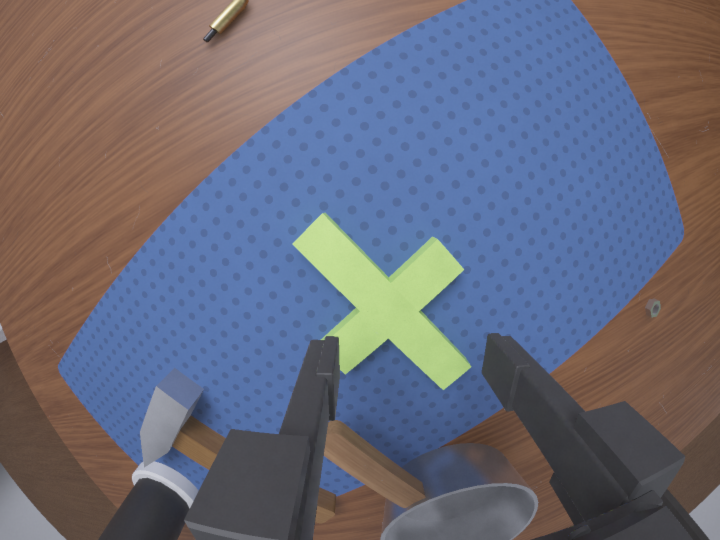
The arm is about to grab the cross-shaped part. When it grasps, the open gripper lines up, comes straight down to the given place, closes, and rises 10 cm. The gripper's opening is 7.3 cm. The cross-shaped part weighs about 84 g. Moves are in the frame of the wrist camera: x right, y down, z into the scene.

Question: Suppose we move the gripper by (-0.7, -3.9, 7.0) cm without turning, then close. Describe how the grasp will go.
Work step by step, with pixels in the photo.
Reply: Open fingertips: (336, 274) and (440, 275)
Their height above the table: -0.4 cm
Way in: a finger hits the cross-shaped part at (333, 284).
Answer: A finger hits the cross-shaped part on the way in.
